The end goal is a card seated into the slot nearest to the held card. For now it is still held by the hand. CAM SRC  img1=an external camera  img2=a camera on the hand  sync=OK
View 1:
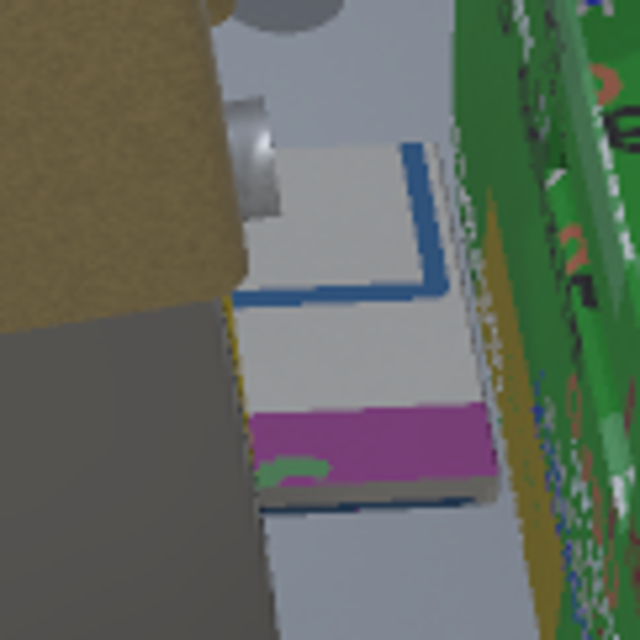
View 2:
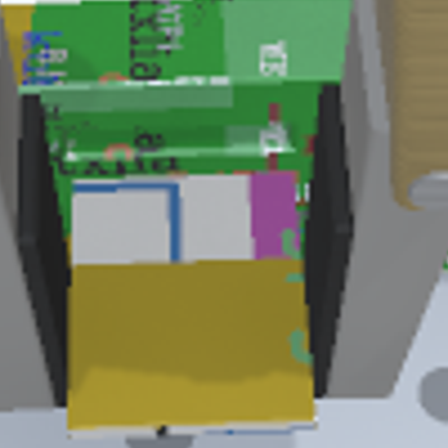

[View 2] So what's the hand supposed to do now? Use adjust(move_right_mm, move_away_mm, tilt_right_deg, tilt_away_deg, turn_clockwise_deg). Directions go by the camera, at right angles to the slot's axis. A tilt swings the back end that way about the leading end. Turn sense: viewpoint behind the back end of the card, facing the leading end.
adjust(-0.4, 0.5, 0, 0, 0)
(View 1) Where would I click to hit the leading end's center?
(467, 317)
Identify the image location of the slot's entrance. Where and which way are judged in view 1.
(587, 313)
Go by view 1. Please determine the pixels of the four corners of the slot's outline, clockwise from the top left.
(554, 119), (631, 471), (623, 520), (547, 168)
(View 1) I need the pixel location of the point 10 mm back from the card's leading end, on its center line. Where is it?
(272, 326)
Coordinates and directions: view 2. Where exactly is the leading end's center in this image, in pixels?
(183, 180)
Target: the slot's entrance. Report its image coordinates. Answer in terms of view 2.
(178, 141)
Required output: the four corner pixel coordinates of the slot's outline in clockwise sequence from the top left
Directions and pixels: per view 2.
(64, 135), (292, 127), (291, 149), (66, 157)
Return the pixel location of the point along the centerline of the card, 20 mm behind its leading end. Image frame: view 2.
(188, 329)
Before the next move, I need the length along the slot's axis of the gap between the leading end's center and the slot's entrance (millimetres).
6.3
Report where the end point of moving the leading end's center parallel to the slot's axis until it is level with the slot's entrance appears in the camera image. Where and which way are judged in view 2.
(181, 138)
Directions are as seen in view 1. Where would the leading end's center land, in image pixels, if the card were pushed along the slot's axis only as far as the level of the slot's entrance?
(589, 311)
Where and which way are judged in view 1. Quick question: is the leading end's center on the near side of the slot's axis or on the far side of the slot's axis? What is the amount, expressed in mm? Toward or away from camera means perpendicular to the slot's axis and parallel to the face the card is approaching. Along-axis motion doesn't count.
0.6 mm to the near side
